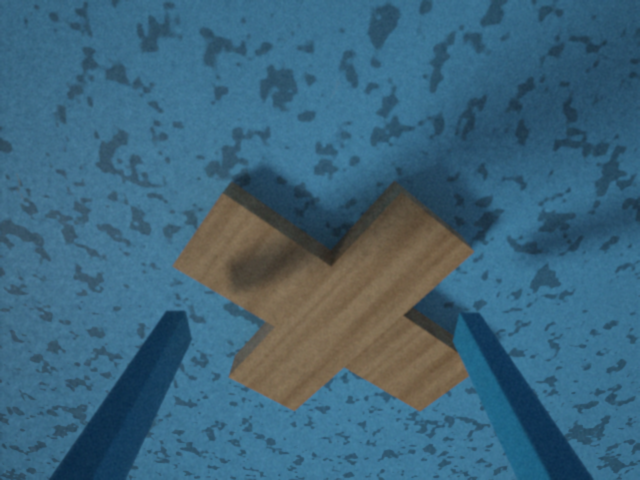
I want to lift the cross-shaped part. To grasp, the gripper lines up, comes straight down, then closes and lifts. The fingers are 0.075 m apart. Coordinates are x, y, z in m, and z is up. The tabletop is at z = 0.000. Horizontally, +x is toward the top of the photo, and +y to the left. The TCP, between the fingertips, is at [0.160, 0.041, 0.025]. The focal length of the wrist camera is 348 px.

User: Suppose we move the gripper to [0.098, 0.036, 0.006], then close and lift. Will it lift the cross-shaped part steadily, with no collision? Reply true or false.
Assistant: false
